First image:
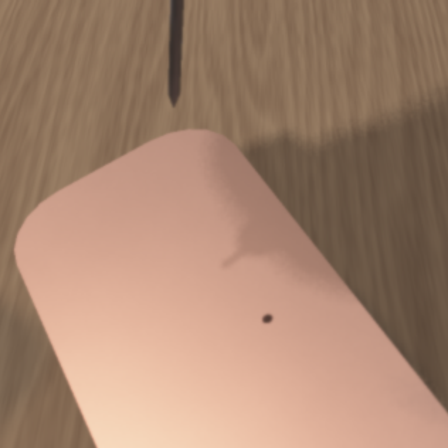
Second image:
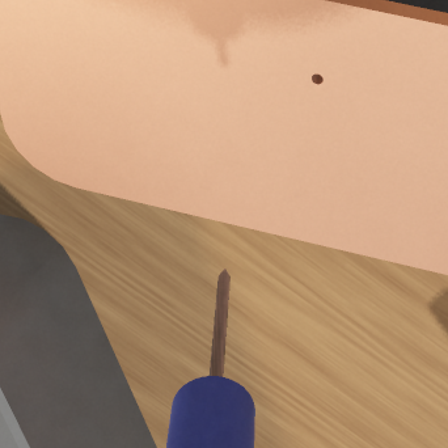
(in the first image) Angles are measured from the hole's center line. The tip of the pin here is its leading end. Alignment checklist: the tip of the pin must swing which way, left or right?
right
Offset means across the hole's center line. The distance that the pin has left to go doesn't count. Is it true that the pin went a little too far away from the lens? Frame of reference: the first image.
Yes
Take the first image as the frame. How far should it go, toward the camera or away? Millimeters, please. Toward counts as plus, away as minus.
+1.6 mm
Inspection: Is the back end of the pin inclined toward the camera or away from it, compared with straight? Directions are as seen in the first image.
The back end is inclined 11° toward the camera.
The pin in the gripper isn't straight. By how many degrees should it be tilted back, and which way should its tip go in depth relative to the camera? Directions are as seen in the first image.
11°, tip toward the camera
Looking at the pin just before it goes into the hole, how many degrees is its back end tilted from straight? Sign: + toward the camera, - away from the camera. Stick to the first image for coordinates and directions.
+11°
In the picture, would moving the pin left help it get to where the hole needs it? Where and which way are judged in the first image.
No
